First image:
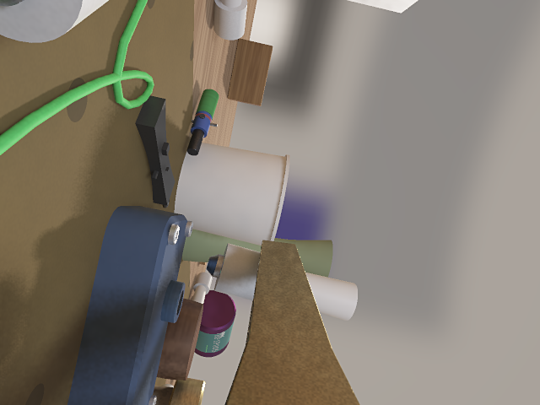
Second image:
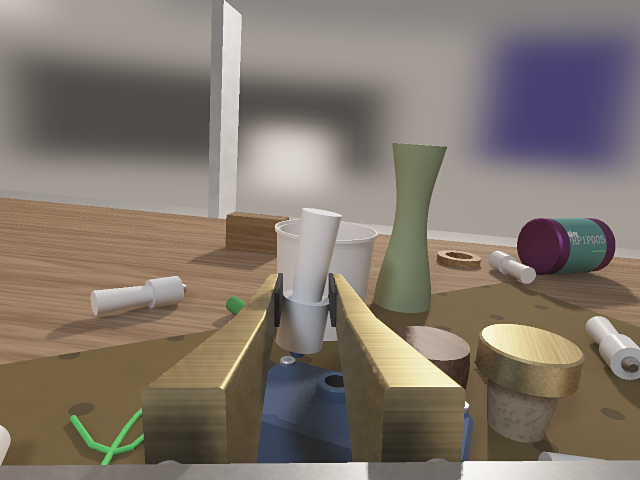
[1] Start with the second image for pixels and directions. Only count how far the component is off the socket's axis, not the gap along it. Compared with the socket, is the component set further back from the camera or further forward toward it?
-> Further back
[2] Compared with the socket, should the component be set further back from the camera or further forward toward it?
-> Further forward
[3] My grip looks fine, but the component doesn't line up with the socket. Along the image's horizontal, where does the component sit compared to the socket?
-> To the left of it.
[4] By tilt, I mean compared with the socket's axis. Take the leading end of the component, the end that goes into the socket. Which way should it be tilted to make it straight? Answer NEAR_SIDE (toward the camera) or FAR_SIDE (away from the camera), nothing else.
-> FAR_SIDE
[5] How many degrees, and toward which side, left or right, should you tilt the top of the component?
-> 6 degrees, left
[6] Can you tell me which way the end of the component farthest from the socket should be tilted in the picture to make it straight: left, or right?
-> Left
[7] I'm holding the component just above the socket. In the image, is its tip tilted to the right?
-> No
